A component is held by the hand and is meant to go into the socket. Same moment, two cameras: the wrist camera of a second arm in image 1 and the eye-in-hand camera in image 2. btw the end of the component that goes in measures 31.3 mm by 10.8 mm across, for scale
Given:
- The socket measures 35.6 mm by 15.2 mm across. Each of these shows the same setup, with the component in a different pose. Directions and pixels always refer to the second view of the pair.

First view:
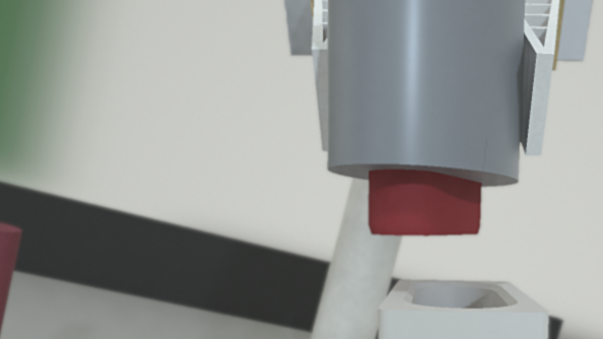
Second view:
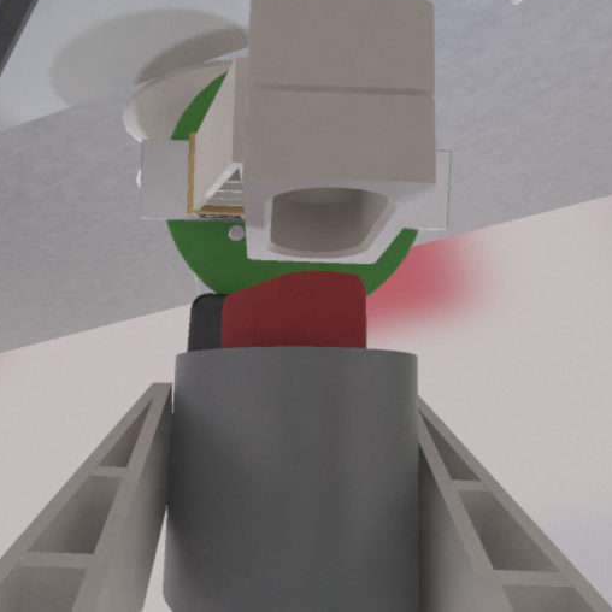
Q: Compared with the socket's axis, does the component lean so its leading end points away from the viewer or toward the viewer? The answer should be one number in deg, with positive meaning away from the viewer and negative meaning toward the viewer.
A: -1
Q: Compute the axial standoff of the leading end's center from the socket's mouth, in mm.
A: 9.6 mm

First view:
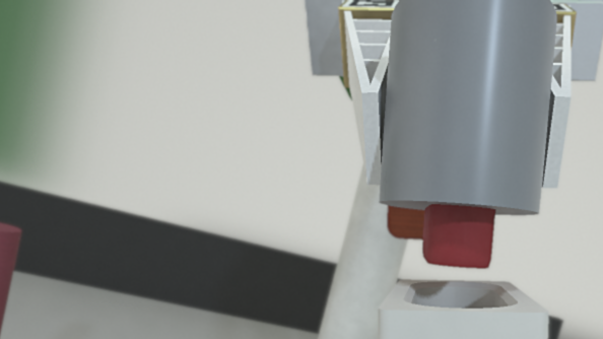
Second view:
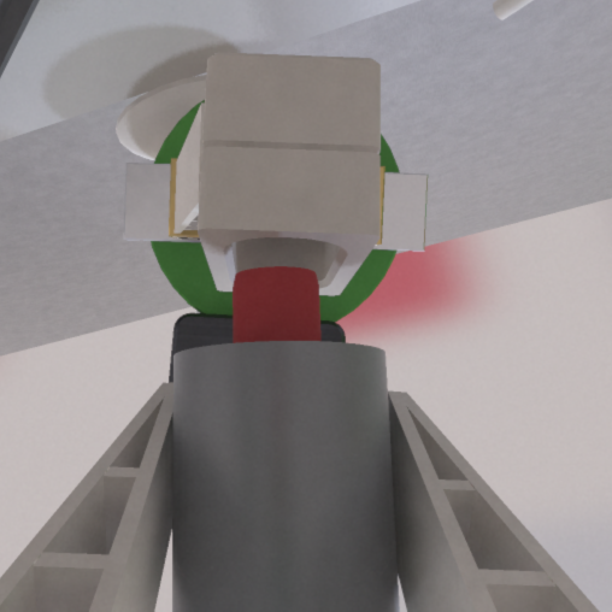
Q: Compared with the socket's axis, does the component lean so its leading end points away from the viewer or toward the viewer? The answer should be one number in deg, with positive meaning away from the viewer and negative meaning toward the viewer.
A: 0
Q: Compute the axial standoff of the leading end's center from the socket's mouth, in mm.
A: 4.7 mm

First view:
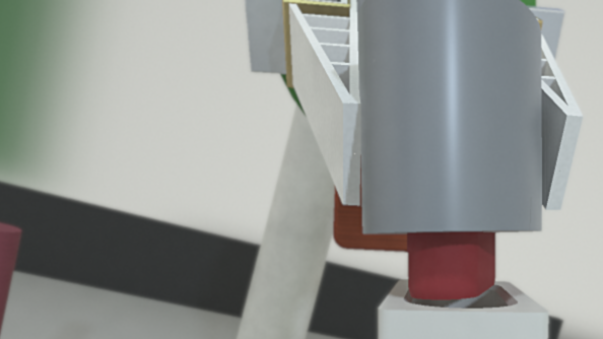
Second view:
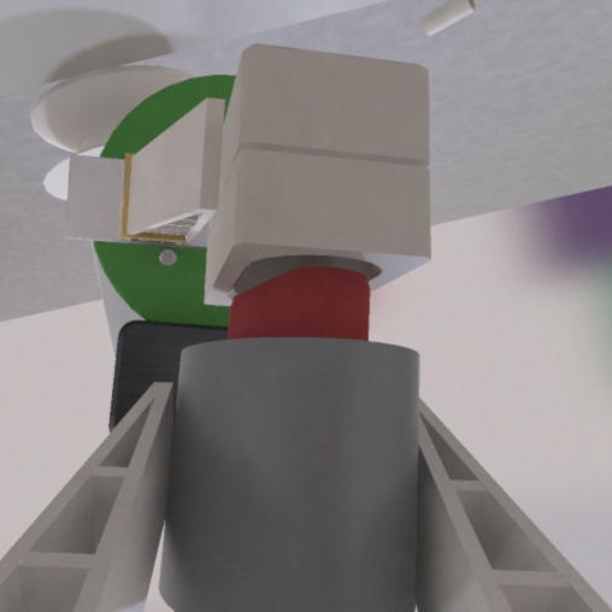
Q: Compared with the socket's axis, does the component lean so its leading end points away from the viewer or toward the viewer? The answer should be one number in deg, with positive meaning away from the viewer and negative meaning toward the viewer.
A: 1
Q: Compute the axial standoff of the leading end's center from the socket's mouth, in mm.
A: 0.4 mm

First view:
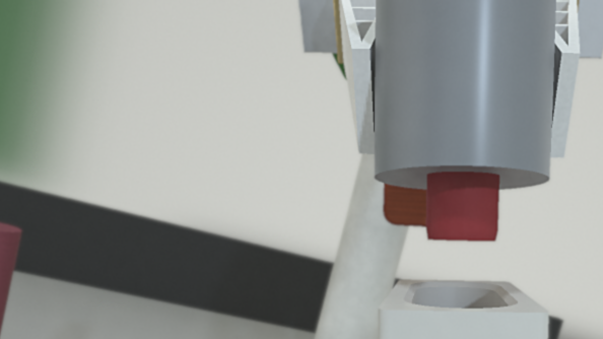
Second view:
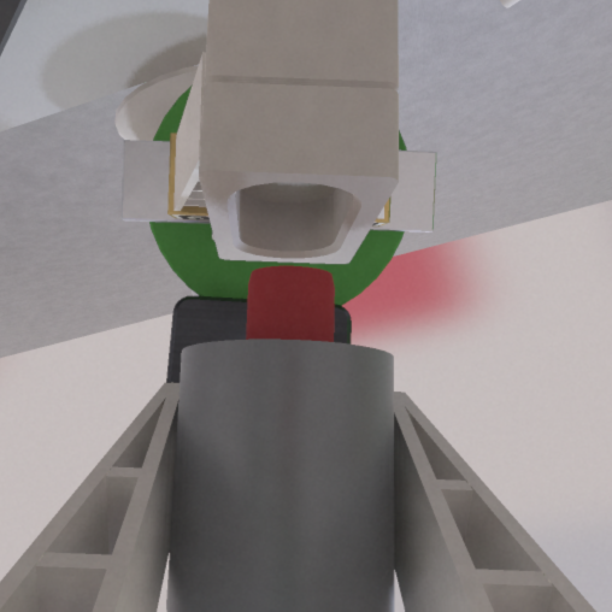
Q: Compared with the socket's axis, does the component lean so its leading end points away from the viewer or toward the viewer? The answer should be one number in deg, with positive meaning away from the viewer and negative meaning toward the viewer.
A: 0
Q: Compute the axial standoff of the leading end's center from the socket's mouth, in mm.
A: 9.0 mm
